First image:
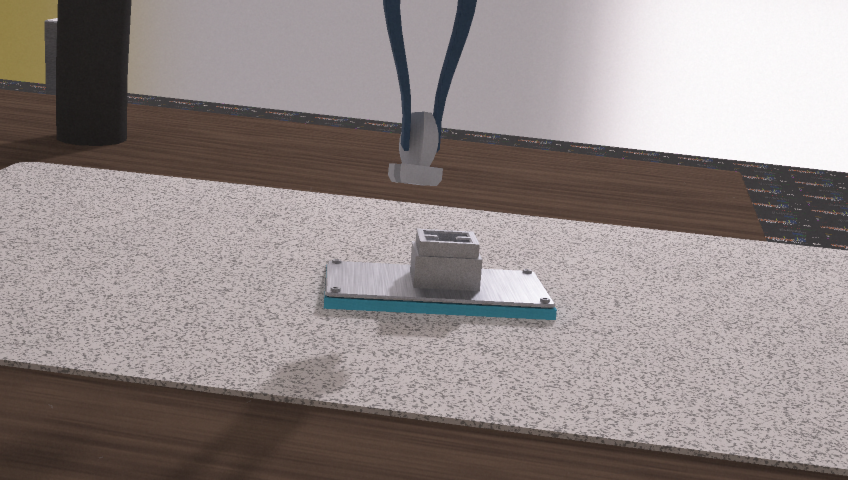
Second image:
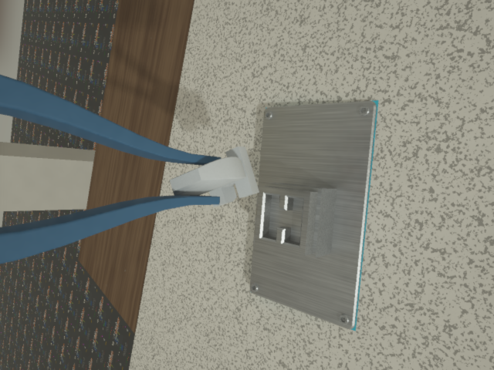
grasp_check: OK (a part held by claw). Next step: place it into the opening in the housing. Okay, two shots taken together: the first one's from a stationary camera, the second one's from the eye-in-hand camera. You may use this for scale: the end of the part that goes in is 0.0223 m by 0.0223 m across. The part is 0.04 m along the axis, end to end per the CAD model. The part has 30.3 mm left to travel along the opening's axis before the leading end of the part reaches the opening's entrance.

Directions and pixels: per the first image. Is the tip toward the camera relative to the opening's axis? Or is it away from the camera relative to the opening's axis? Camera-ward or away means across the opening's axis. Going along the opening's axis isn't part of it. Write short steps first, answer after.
The first image: tip at (413, 183), opening at (447, 236)
The second image: tip at (236, 176), opening at (280, 219)
Let g be the gap along the axis, d the offset away from the first image's camera, and s the offset to the right in the first image
s ≈ -20.9 mm
In the first image it looks 27.5 mm out along the axis: 0.98 g + 0.21 d = 27.5
In the second image it looks 18.9 mm out along the axis: 0.56 g - 0.78 d + 0.27 s = 18.9
Solving: g = 30.2 mm, d = -9.8 mm
Final answer: toward

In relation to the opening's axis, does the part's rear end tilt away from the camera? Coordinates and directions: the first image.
yes

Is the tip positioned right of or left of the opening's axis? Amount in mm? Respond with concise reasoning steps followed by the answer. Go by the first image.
Tip at (413, 183), opening at (447, 236)
Gap along the axis ≈ 30.3 mm
Pushed straight in, it lands at (410, 237)
Its miss has a component of 37.1 px left
Scale that way ≈ 1.77 px/mm
Offset = 37.1 / 1.77 = 21.0 mm
Final answer: left, 21.0 mm

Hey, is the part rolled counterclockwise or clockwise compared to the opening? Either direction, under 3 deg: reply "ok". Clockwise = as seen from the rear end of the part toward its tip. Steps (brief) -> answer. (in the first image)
Across its tip, its midline runs from (398, 182) to (428, 185)
Matched to the opening, that would run from (397, 182) to (430, 185)
So it's rolled about 23° counterclockwise
Final answer: counterclockwise

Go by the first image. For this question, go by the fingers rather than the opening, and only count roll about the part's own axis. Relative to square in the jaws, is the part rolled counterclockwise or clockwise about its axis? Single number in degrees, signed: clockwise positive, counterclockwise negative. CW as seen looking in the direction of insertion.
-19

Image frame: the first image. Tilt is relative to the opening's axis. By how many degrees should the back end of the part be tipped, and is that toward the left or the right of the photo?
2°, toward the left.
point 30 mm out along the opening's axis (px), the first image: (451, 184)
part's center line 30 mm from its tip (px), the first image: (419, 130)
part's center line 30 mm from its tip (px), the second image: (199, 179)
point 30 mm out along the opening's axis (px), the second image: (245, 222)
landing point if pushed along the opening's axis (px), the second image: (272, 178)

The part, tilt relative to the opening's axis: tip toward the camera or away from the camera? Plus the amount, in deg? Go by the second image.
away, 10 deg

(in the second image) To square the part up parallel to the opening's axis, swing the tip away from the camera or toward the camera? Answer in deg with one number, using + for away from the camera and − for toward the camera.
-10
